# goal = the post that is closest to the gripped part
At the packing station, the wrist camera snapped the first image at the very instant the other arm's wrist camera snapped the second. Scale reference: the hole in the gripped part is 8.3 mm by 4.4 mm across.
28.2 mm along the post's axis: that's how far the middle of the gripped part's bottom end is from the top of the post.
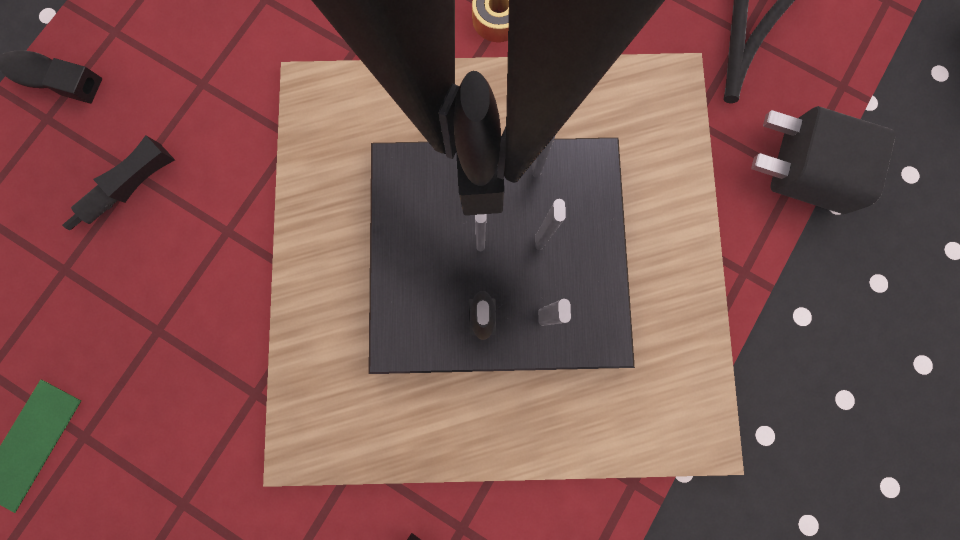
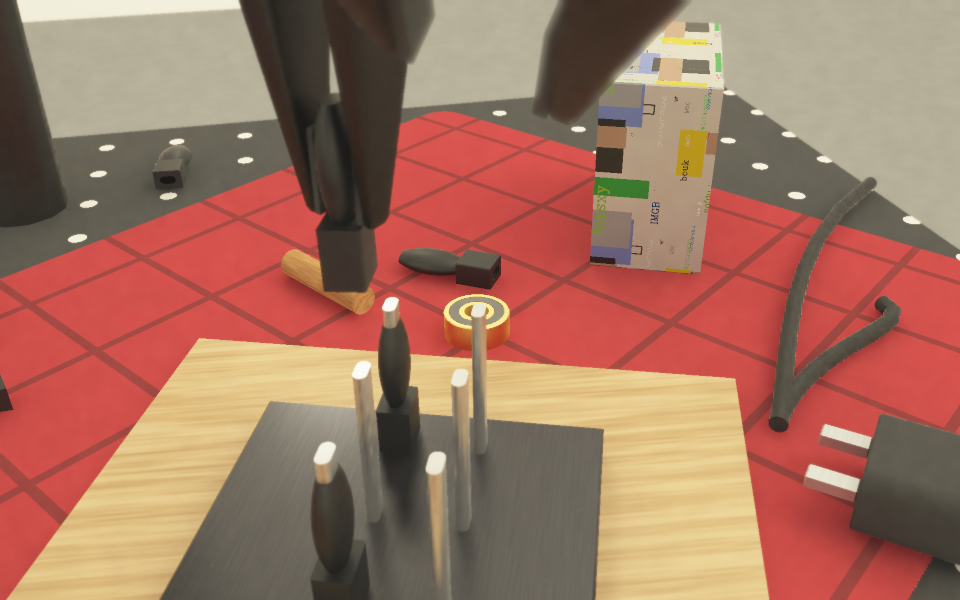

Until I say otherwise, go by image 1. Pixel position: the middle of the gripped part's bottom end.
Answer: (481, 188)

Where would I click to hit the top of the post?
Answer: (480, 211)

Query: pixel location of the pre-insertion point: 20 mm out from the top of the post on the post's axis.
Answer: (480, 192)

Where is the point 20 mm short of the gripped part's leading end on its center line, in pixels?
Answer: (479, 157)

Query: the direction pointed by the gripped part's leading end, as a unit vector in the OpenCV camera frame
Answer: [0.03, 0.17, 0.98]

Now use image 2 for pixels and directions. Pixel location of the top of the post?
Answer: (361, 369)

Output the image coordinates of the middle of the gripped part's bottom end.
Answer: (351, 278)

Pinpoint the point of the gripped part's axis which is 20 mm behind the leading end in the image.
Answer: (342, 202)

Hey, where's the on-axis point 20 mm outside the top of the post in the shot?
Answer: (355, 304)

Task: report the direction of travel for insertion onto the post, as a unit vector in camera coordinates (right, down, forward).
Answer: [0.01, 0.86, 0.51]

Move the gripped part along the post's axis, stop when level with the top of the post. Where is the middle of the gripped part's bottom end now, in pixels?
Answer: (360, 373)

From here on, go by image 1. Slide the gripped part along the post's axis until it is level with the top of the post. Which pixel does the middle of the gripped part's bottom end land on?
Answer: (481, 216)

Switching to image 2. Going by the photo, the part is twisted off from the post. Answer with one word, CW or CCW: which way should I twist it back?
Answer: CW

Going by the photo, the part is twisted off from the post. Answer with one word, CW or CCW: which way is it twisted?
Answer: CCW

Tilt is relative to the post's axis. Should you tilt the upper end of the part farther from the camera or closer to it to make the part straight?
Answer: closer

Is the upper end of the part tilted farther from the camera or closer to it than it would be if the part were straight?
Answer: farther

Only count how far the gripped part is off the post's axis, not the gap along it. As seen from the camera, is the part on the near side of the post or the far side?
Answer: near

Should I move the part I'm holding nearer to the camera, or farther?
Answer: I should move it farther.

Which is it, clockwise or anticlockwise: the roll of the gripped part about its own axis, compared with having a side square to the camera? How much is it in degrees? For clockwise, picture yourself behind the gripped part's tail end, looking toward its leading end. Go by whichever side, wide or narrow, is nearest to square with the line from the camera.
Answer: clockwise, 16.0 degrees

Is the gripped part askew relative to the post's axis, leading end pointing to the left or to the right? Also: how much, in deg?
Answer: right, 0.9 degrees

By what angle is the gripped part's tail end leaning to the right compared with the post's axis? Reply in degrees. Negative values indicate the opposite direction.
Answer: -0.9

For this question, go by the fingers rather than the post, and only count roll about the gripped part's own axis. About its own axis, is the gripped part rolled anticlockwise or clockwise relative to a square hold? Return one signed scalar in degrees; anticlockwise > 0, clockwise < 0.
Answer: 26.8
